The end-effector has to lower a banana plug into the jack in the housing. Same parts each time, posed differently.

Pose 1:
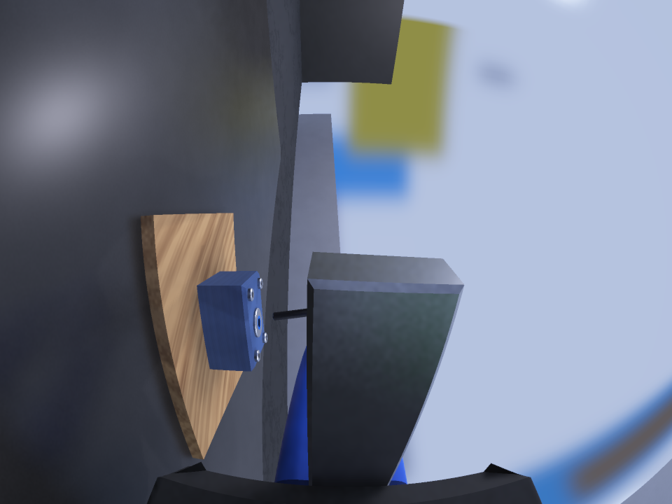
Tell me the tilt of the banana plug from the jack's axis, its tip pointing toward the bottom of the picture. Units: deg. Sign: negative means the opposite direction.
6
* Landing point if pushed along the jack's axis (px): (258, 316)

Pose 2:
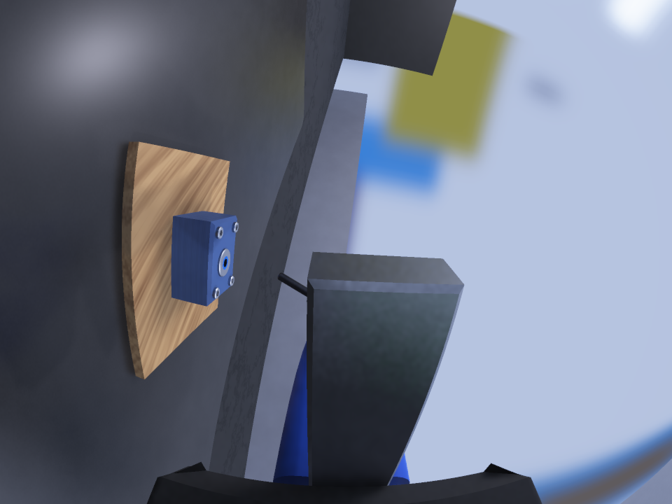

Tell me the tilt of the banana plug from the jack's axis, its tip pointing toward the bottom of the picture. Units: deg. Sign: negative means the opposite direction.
-21
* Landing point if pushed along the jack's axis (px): (224, 265)

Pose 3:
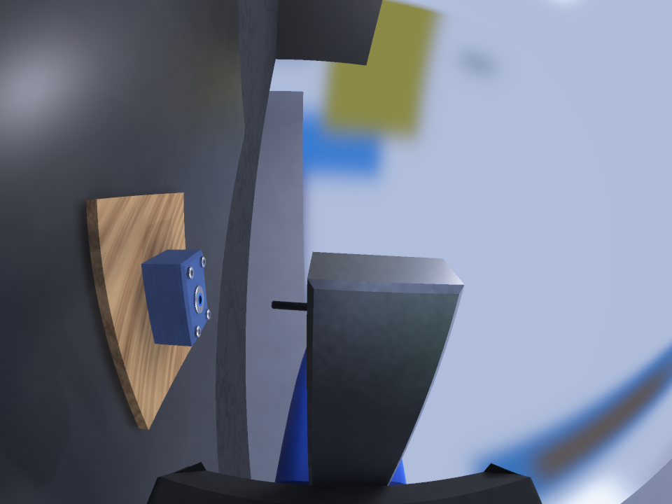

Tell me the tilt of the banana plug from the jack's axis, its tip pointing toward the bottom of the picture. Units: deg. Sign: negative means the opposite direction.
-4

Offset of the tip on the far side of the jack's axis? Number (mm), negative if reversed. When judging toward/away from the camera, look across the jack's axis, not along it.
-3
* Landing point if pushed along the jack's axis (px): (198, 303)

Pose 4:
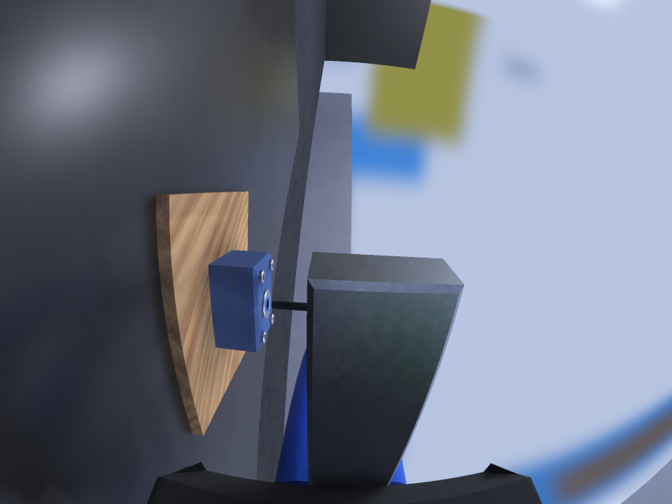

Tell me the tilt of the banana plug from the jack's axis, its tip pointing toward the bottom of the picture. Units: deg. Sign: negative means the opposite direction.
0
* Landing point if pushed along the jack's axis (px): (267, 304)

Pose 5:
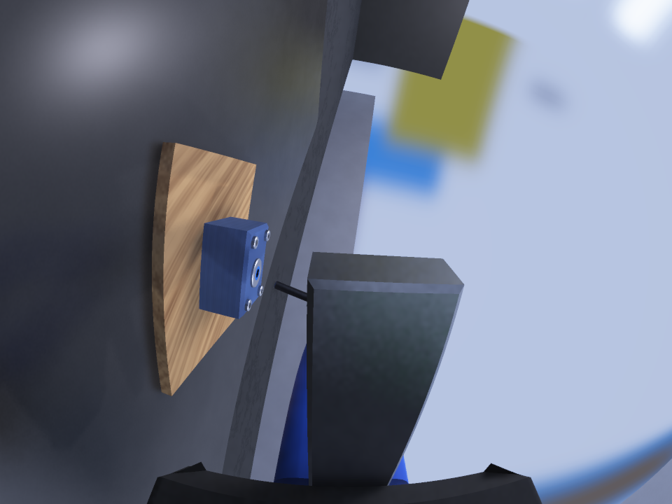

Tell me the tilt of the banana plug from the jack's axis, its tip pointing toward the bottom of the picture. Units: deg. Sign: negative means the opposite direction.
-11

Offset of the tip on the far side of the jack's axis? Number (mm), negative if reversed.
2
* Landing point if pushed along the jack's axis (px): (257, 280)

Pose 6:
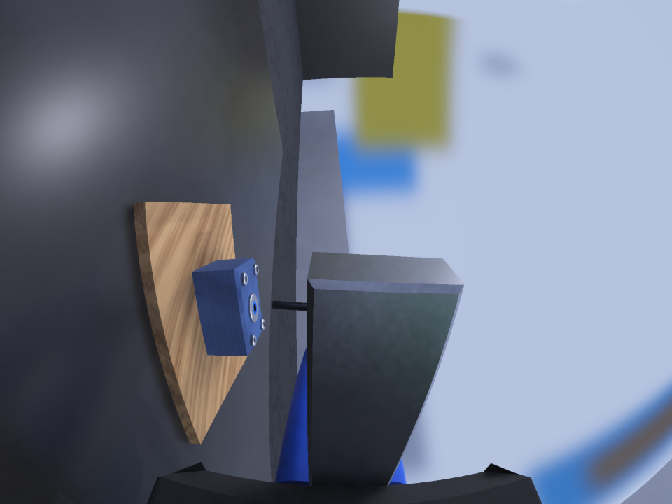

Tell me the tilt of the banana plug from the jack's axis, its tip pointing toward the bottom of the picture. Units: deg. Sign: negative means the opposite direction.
-6

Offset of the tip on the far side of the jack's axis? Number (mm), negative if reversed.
0
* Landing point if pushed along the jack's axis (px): (255, 305)

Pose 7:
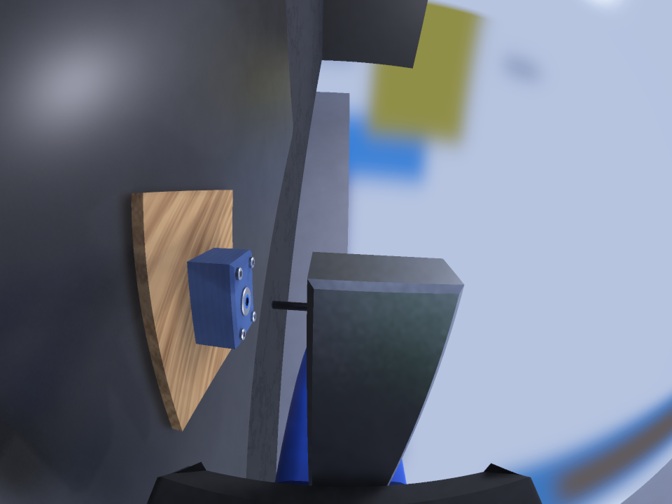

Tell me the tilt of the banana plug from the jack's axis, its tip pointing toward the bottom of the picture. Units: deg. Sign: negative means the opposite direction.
0

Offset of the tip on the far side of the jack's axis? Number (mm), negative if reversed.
1
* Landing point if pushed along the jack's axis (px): (247, 302)
